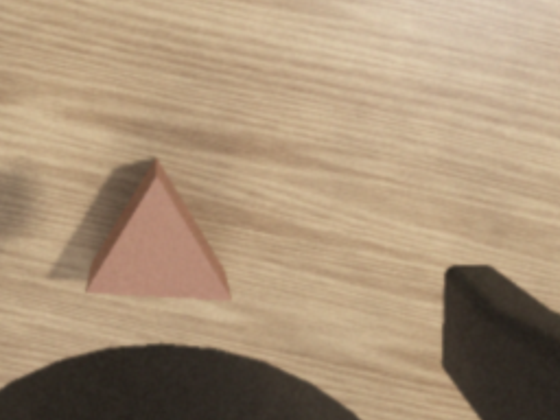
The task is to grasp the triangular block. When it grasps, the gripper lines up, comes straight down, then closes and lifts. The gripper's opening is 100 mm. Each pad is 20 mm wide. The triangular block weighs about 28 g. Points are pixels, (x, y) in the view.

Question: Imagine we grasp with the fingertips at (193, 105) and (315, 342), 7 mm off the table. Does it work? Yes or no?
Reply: No
